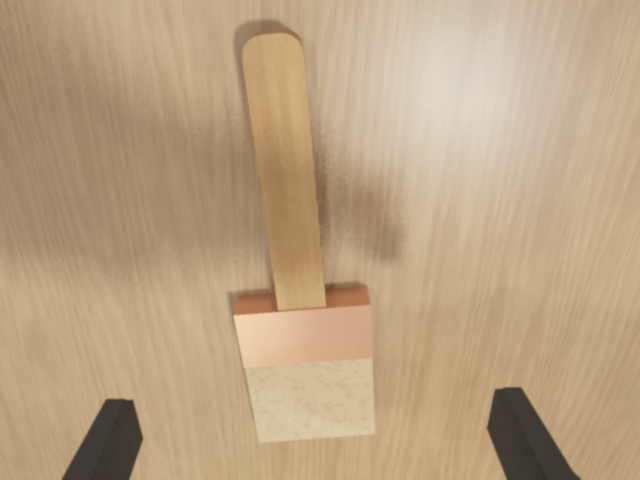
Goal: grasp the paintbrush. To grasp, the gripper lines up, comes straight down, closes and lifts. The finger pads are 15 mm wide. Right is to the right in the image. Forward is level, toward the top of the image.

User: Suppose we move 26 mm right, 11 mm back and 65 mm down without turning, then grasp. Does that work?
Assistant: No.

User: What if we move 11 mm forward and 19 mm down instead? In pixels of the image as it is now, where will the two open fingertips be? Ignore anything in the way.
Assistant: (152, 339) and (475, 330)

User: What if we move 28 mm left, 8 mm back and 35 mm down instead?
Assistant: (88, 355) and (371, 347)

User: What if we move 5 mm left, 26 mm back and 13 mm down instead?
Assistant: (148, 446) and (448, 437)

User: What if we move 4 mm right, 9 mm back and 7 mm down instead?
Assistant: (166, 420) and (491, 410)

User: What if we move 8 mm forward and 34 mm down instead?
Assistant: (164, 318) and (460, 310)
